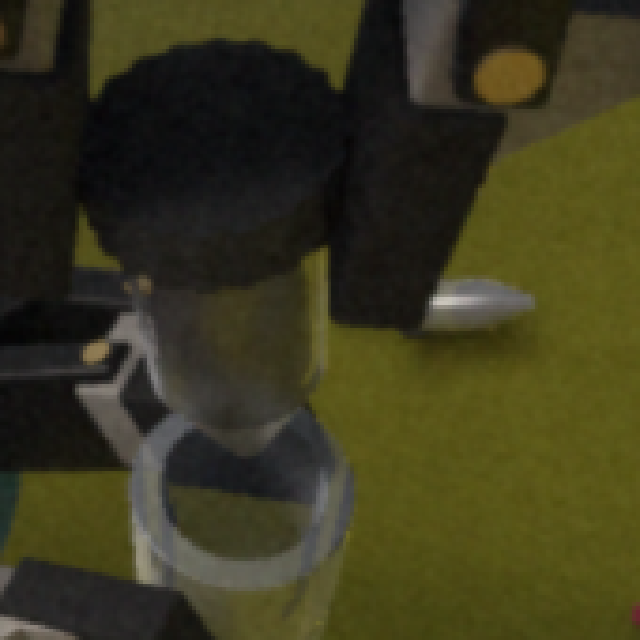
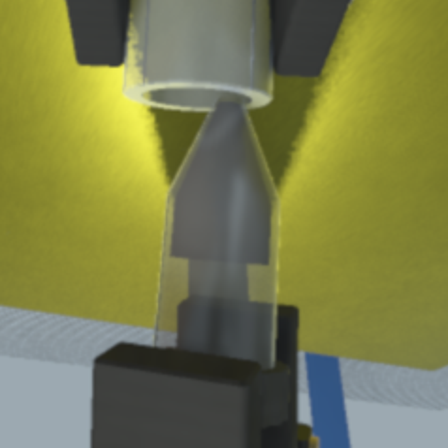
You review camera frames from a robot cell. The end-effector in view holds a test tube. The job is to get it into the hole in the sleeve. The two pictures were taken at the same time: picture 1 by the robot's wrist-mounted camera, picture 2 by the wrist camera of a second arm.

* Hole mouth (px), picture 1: (242, 484)
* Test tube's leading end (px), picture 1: (246, 439)
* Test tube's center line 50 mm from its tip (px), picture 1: (210, 145)
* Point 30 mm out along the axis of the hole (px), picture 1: (255, 339)
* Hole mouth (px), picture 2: (196, 98)
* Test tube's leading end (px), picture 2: (229, 100)
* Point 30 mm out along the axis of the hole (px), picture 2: (189, 263)
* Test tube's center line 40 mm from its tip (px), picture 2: (214, 330)
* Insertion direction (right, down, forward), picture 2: [0.05, -0.99, 0.14]
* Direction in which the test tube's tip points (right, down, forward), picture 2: [0.08, -0.97, 0.24]
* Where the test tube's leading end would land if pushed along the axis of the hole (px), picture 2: (229, 98)
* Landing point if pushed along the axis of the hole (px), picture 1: (246, 441)
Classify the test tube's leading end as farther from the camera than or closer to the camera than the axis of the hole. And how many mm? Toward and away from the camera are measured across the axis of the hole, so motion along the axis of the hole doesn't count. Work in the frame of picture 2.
Closer, 1.5 mm
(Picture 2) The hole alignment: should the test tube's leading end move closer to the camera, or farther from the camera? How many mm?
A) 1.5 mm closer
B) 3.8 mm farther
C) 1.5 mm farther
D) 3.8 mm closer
C
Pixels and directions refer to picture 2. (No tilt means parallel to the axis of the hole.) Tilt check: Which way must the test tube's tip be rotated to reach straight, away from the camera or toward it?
The tip must be rotated 6° toward the camera.
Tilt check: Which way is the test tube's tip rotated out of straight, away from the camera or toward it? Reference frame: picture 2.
The tip is rotated 6° away from the camera.
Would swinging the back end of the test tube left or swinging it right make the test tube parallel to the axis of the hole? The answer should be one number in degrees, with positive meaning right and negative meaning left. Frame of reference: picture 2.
2
